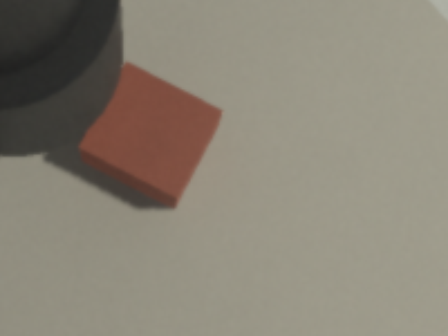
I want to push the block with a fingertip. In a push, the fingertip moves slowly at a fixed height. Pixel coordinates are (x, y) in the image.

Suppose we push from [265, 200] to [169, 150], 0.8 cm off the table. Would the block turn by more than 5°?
No
